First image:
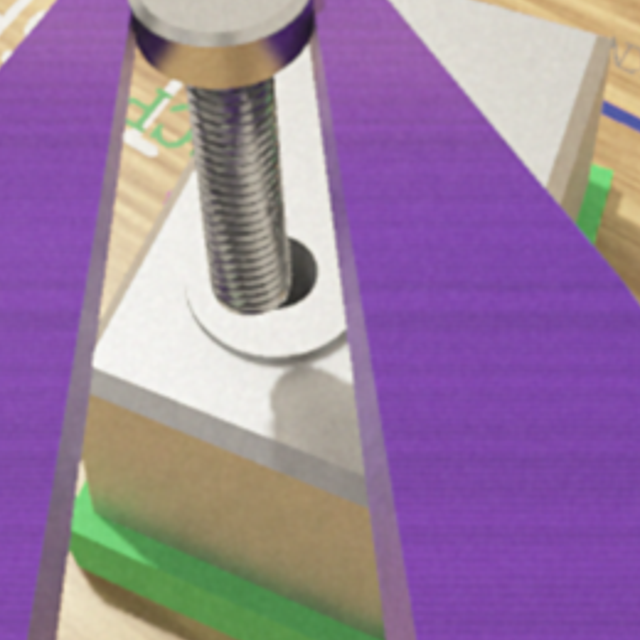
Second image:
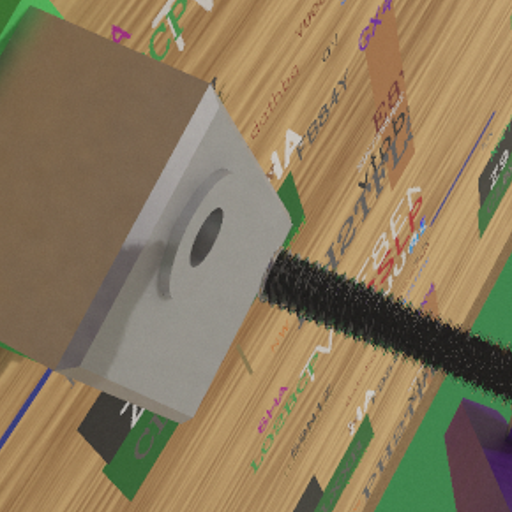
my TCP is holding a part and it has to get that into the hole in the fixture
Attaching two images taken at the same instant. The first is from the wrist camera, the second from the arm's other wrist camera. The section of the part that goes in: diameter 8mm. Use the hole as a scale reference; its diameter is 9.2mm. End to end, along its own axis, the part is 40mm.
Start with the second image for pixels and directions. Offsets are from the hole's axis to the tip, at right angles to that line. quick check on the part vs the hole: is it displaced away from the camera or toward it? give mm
toward the camera, 9.8 mm

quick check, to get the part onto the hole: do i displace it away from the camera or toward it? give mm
away from the camera, 9.8 mm

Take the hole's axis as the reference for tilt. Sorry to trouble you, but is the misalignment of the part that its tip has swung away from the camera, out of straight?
No

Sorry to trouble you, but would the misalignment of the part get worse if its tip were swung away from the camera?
No

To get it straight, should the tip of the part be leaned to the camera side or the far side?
Lean it 4° to the far side.

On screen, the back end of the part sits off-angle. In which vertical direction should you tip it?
Down

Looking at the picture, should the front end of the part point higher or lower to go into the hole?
higher
